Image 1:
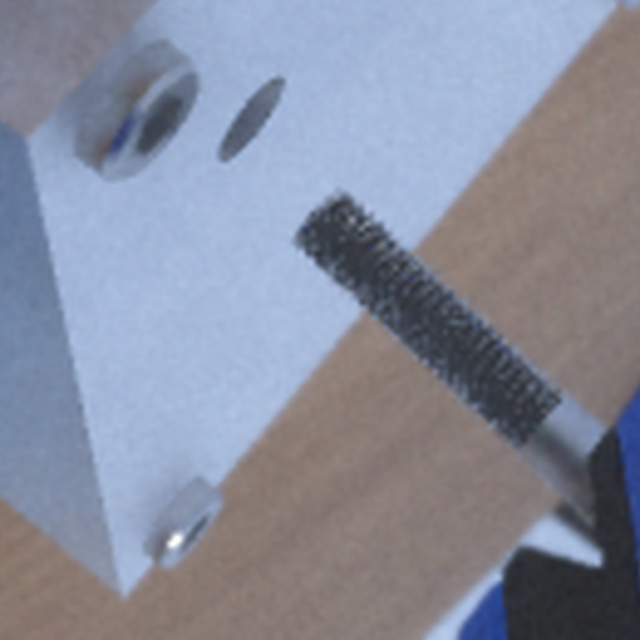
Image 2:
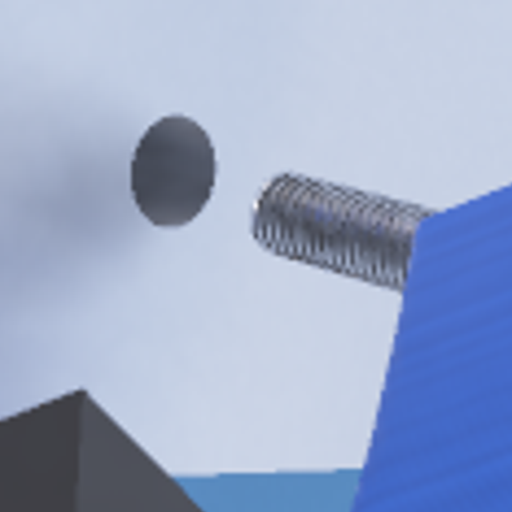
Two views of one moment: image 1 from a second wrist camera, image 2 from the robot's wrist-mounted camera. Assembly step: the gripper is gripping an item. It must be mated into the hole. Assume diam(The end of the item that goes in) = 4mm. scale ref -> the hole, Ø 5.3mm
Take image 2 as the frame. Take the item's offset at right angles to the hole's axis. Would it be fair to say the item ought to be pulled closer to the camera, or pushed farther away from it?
pulled
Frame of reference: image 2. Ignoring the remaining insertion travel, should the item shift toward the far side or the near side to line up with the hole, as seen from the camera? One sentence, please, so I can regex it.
It should shift toward the near side.
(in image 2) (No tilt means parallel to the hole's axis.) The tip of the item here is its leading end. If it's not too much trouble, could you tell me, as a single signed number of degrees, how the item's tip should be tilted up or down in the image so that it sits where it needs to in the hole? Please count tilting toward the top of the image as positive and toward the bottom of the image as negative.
-6°
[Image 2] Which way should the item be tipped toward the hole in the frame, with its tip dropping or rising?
dropping
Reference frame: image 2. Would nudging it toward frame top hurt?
No
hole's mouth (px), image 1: (251,119)
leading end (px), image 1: (318,216)
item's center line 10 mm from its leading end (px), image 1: (465,352)
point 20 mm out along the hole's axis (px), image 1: (576,360)
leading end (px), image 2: (279,211)
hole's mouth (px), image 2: (173,171)
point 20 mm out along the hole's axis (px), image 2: (487,210)
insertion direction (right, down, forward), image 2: [-0.67, 0.06, 0.74]
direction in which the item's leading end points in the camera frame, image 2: [-0.67, -0.04, 0.74]
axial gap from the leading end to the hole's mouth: 5.4 mm
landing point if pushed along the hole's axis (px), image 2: (202,201)
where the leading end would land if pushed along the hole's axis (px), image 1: (235,153)
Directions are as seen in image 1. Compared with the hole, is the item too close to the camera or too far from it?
Too far
